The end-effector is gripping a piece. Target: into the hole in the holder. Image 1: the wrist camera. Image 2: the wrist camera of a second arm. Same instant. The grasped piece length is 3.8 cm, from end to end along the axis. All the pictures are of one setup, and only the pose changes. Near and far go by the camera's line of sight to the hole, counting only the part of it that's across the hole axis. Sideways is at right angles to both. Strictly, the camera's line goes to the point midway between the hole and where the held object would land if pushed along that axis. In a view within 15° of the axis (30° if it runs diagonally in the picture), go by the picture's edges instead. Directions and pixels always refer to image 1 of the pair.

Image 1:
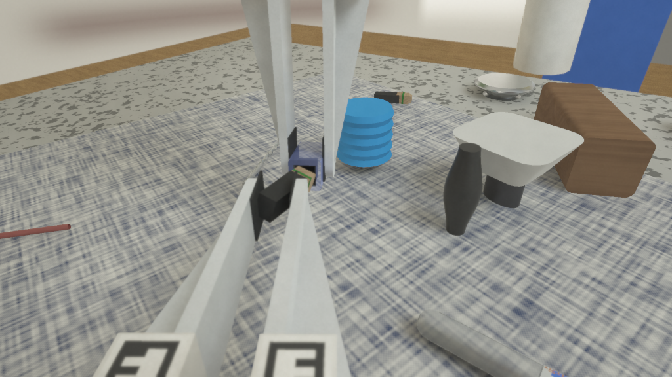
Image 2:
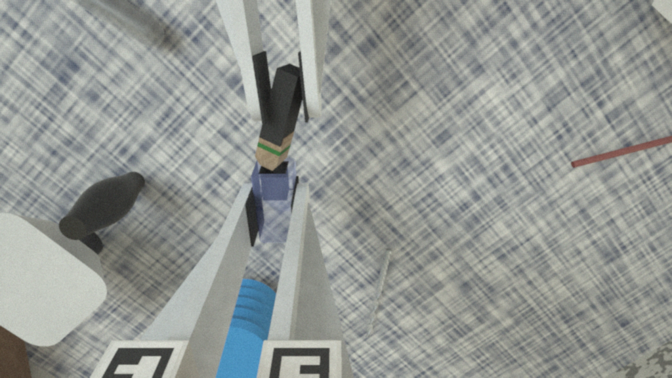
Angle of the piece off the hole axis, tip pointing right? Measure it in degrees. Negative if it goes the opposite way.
17
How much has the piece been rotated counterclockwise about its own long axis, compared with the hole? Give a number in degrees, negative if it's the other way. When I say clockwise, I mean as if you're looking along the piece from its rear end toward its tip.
-19
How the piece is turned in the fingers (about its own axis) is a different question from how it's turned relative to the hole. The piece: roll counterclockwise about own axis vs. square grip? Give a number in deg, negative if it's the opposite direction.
-19

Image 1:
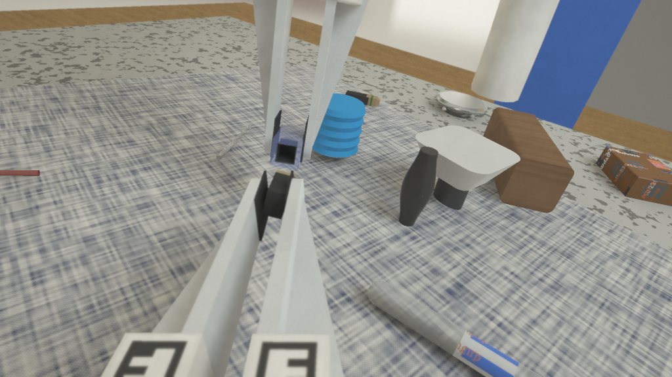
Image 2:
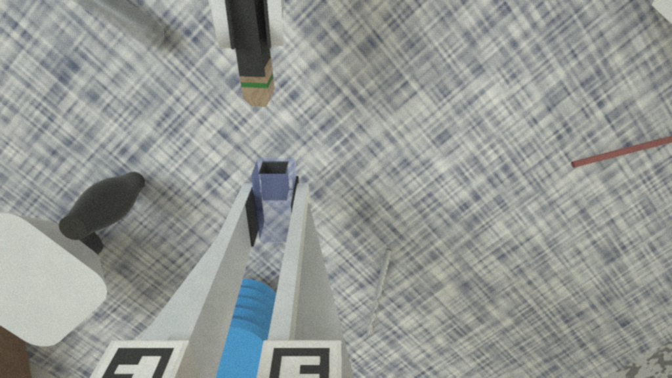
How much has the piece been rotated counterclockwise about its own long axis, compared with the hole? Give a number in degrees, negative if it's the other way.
-5
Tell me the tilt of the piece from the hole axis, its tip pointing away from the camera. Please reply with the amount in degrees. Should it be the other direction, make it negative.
7
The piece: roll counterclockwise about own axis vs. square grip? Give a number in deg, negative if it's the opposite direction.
-15

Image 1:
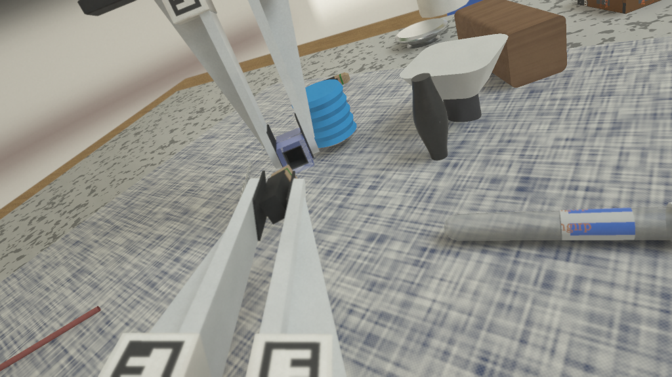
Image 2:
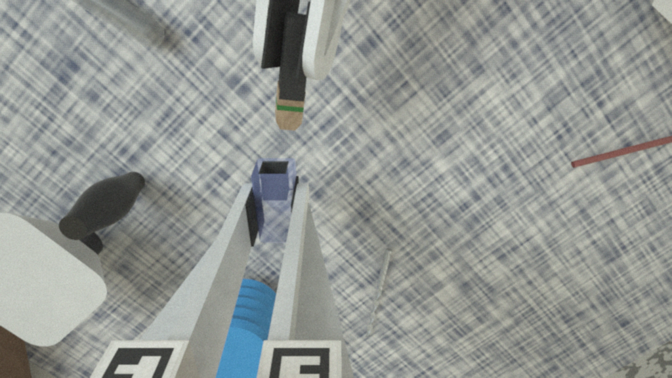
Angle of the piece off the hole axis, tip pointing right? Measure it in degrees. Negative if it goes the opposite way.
9
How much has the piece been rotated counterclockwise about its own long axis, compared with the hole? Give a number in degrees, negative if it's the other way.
10
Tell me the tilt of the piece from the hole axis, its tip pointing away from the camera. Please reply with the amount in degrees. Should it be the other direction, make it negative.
-2
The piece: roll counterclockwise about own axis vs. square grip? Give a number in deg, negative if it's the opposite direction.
31
